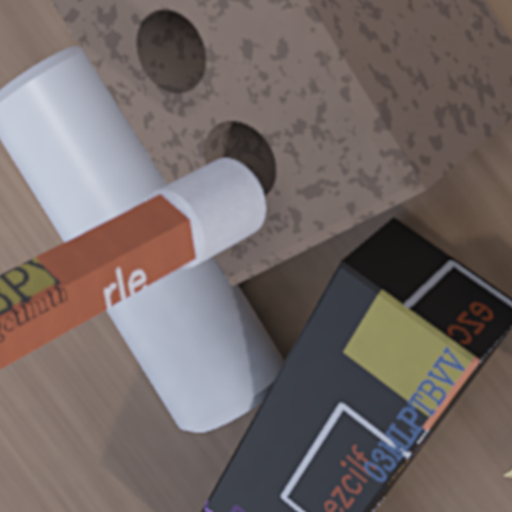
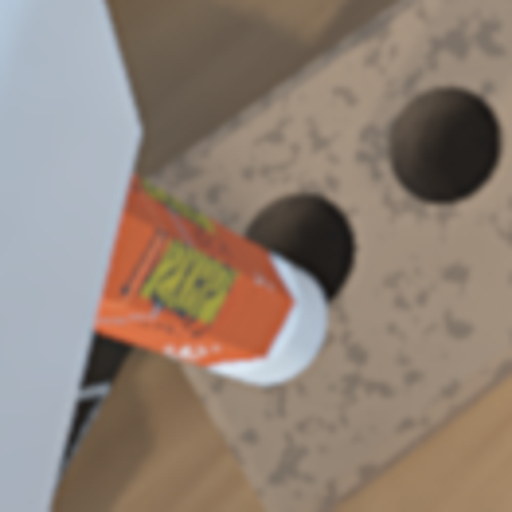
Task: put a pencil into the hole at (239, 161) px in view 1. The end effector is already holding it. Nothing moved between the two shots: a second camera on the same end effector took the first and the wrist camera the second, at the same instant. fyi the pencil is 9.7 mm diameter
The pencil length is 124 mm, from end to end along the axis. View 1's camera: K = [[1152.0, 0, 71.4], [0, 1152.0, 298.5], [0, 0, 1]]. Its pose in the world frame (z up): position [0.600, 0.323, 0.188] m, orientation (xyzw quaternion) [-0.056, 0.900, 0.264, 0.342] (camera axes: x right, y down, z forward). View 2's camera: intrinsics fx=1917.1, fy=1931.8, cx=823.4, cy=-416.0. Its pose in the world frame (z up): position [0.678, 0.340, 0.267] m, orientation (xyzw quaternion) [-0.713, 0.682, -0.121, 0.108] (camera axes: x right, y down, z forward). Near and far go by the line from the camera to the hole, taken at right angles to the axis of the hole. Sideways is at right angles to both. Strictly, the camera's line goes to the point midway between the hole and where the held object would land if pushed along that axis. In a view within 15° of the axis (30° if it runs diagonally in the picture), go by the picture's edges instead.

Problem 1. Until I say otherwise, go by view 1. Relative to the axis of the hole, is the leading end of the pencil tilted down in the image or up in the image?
down

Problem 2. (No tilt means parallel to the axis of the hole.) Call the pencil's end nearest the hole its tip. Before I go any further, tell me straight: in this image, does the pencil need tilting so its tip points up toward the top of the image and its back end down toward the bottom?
Yes

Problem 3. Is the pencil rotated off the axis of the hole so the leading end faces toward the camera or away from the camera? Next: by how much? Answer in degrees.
toward, 7°

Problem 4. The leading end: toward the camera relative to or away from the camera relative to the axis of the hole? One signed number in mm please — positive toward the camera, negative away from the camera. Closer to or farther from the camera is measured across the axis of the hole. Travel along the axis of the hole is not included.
5.0

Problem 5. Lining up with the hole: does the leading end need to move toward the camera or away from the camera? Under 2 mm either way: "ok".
away
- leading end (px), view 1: x=239, y=193
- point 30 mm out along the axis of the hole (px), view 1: x=90, y=258
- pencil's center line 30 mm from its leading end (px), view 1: x=50, y=295
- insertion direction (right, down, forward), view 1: [0.65, -0.44, 0.63]
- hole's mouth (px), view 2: x=298, y=253
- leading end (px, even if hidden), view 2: x=274, y=325
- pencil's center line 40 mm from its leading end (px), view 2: x=137, y=263
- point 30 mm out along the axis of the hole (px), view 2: x=210, y=256
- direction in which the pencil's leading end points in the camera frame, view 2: [-0.01, 0.45, 0.89]
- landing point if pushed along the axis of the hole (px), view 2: x=297, y=321
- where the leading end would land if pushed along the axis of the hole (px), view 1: x=279, y=166
